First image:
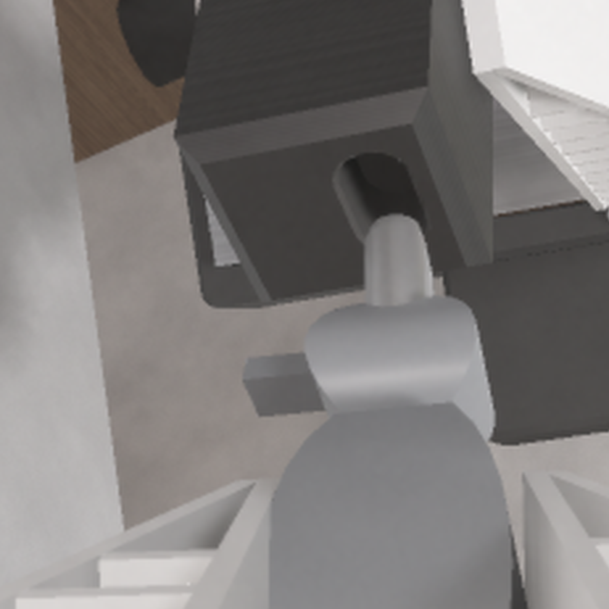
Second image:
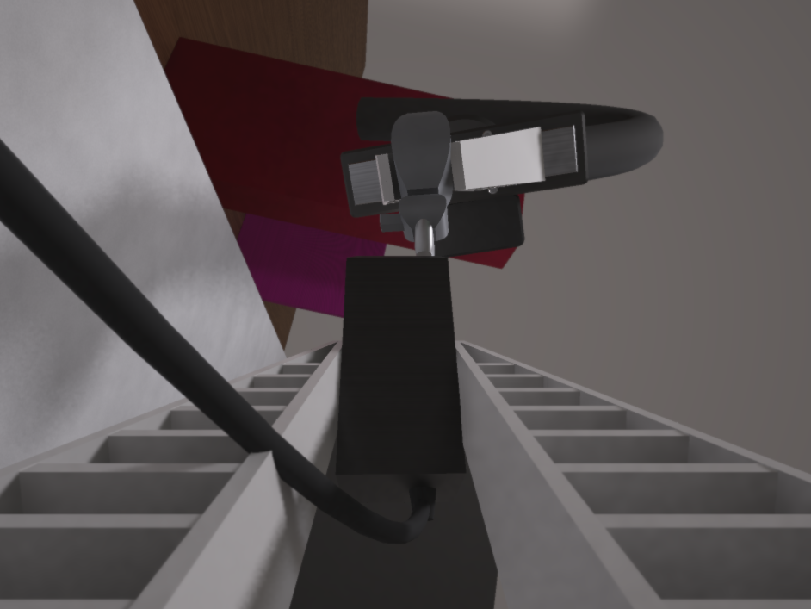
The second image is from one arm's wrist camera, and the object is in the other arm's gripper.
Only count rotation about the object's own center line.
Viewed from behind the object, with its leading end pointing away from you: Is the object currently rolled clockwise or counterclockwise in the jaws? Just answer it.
Counterclockwise
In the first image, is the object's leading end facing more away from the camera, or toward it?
Away
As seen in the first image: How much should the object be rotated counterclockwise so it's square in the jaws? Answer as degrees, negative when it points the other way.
-8
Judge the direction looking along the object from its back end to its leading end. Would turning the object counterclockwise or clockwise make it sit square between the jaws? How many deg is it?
8° clockwise
